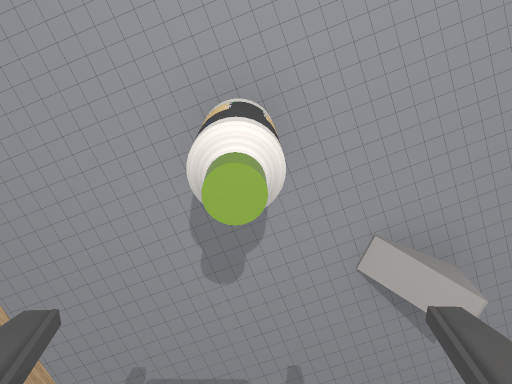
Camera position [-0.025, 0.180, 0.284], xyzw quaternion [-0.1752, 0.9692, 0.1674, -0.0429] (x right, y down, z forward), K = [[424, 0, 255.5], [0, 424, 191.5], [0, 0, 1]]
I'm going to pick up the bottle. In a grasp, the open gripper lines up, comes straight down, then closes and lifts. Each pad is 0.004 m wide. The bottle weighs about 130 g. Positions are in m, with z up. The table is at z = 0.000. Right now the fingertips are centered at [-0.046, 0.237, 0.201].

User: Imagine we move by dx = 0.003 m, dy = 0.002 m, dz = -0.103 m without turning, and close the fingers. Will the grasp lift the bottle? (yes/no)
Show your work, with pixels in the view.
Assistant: Open fingertips: [145, 180] and [329, 180]
Their height above the table: 0.098 m
Way in: clear.
The fingers overlap it by 0.019 m from their tips.
Width at the pads: 0.027 m
Once gripped, the pads press on it head-on.
Weight: about 130 g
Center of mass: [237, 154], 0.000 m horizontally from the middle of where it's gripped
The pads can hold that.
Answer: yes
